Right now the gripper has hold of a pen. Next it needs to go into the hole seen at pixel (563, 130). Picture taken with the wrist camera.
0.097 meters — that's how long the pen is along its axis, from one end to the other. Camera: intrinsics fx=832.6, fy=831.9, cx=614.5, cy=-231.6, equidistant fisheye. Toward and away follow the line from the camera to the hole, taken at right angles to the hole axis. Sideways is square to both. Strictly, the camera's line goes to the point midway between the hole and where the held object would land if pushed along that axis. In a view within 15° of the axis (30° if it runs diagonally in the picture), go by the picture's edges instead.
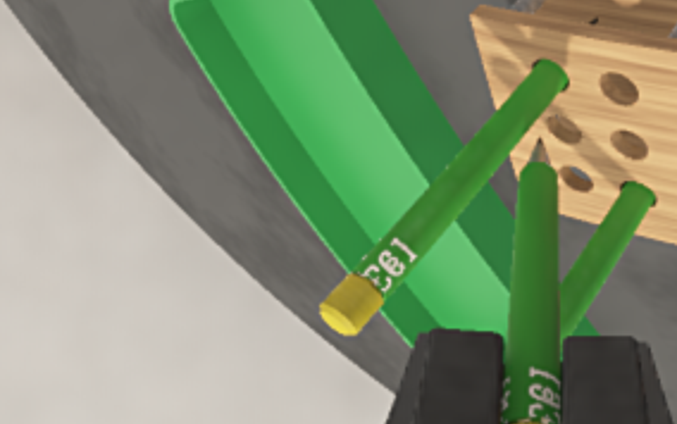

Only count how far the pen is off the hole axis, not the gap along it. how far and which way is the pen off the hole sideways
3.0 mm left
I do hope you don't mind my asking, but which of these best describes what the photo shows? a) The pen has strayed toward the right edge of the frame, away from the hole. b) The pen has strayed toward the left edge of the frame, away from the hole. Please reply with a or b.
b
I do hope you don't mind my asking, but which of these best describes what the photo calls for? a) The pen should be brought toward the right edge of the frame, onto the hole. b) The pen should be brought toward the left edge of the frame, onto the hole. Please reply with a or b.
a
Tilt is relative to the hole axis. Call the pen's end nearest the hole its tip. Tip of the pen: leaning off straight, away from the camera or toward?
Away
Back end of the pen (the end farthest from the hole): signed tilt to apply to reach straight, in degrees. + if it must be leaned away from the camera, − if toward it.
32°
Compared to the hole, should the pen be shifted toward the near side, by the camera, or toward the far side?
Toward the far side, 6.2 mm.
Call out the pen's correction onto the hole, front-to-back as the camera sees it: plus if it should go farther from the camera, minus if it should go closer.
+6.2 mm
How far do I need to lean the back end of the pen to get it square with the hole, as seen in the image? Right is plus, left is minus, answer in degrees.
-16°
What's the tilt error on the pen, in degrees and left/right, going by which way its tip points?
16° left
